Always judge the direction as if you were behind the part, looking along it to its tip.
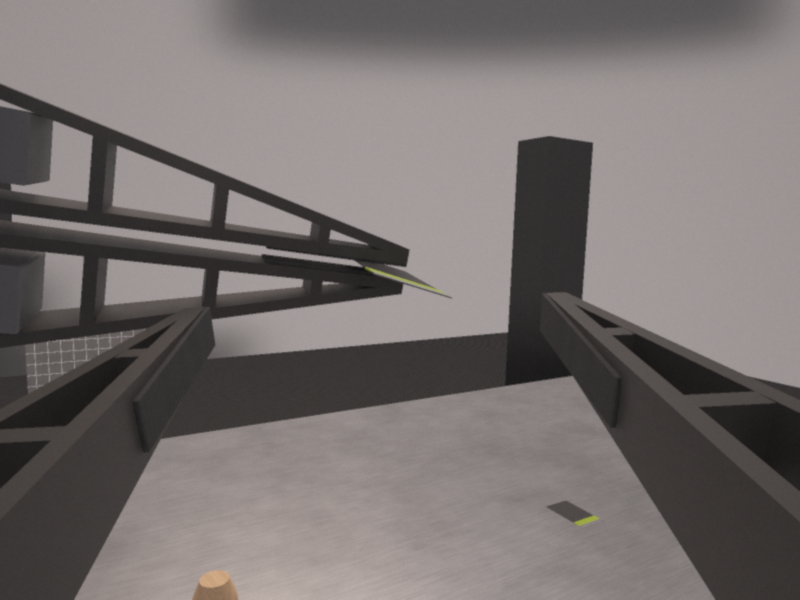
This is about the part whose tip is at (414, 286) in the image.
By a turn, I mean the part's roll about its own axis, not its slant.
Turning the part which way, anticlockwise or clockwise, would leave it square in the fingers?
Clockwise
